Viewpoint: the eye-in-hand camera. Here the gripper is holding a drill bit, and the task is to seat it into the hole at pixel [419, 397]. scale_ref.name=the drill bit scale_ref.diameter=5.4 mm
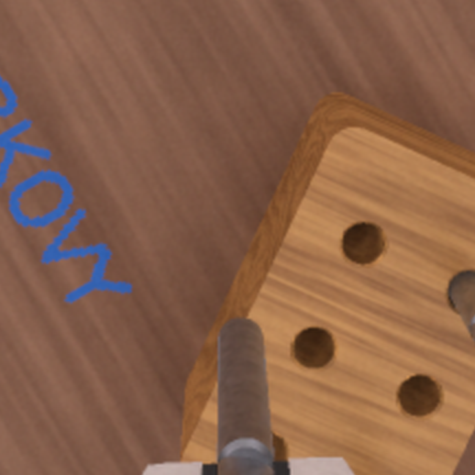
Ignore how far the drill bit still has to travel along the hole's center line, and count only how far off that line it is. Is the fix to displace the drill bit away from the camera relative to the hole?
Yes
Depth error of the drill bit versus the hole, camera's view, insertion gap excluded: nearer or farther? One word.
nearer
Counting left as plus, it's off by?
21.1 mm
